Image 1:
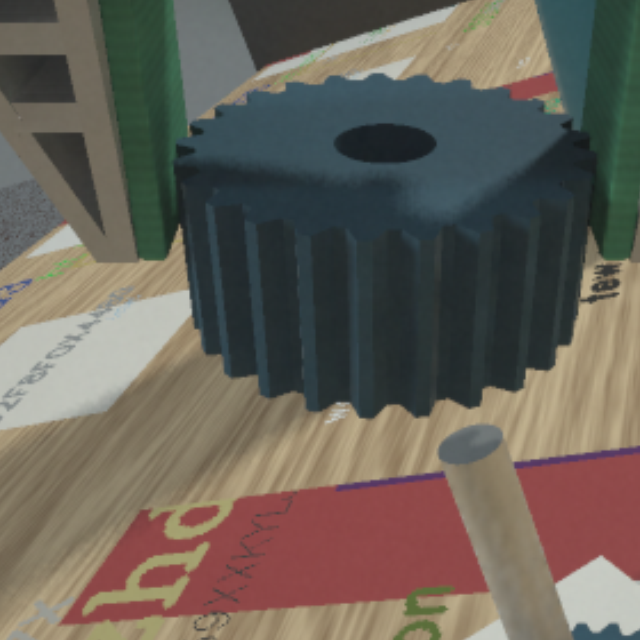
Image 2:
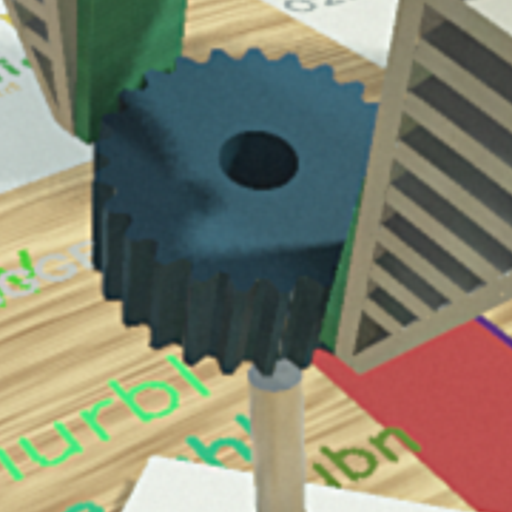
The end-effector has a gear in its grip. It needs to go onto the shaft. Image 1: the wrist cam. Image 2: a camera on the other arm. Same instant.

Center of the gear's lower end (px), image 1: (385, 302)
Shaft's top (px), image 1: (470, 443)
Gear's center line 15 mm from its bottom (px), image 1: (385, 149)
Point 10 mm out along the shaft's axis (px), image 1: (439, 360)
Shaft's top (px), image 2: (275, 374)
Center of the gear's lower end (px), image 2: (243, 249)
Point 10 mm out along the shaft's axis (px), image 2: (272, 308)
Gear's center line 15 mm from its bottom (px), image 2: (258, 163)
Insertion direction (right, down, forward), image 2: [0.01, 0.68, 0.73]
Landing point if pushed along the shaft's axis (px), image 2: (250, 371)
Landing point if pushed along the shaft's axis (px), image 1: (444, 459)
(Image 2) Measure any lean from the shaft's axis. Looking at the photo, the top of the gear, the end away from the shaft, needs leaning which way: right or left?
left
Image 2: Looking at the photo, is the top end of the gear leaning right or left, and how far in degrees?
Right, 8.1°
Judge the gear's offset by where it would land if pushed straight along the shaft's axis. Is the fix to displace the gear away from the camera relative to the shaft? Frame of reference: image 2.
No
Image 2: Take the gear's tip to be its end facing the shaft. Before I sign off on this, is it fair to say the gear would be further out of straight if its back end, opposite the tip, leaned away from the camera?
No
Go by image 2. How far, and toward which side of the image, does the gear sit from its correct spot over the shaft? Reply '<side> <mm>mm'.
left 3.0mm
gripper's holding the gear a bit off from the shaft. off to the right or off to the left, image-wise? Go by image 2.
to the left
